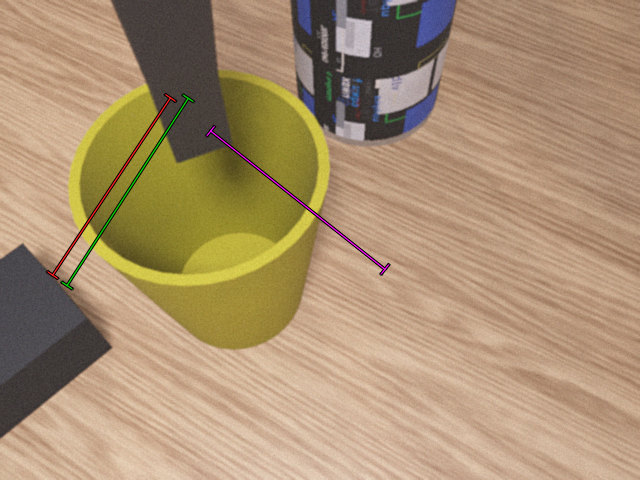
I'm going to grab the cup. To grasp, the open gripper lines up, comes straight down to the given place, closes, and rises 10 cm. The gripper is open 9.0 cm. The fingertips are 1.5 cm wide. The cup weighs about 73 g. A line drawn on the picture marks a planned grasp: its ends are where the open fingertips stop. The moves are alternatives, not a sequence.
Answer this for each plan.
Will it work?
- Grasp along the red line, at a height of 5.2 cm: No
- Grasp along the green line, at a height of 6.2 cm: No
